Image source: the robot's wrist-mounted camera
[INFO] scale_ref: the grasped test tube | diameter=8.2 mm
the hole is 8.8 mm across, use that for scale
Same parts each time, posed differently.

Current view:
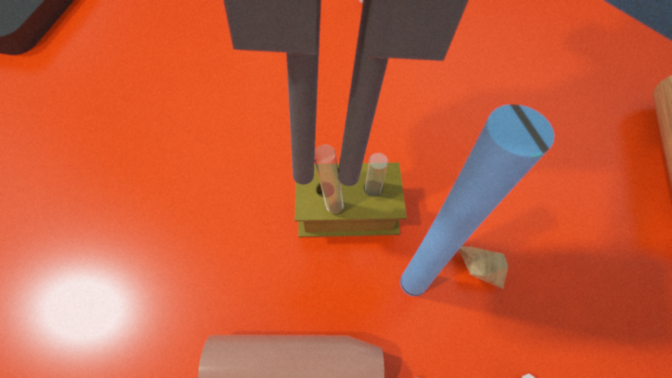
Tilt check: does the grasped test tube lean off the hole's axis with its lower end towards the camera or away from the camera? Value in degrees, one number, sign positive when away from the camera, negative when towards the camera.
0

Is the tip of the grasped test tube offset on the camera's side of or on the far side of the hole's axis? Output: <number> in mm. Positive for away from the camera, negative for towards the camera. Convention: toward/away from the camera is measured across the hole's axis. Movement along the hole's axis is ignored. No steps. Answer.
-10.3

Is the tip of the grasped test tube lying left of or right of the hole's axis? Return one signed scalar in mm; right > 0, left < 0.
+4.4

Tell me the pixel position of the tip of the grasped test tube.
(335, 206)

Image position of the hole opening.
(325, 189)

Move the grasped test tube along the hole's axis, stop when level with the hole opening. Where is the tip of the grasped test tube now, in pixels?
(335, 208)

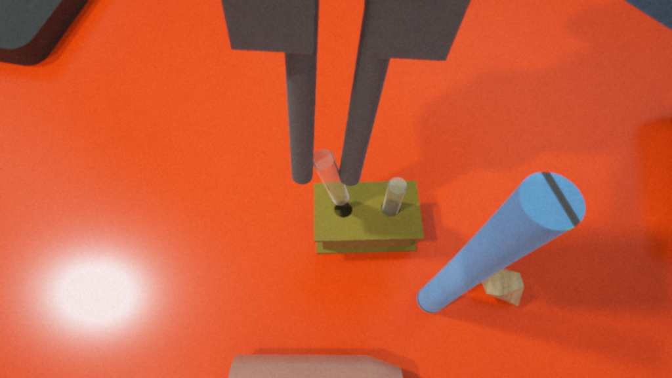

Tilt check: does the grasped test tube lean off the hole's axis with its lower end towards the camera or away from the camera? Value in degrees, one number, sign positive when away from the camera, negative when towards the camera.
+6

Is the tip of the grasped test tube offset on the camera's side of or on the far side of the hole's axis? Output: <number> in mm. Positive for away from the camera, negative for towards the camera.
+1.7

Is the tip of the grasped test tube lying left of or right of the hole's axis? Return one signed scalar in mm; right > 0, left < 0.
-1.4

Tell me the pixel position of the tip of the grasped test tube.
(340, 197)

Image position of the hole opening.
(343, 208)

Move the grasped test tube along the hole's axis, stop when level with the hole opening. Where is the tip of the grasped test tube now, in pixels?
(340, 205)
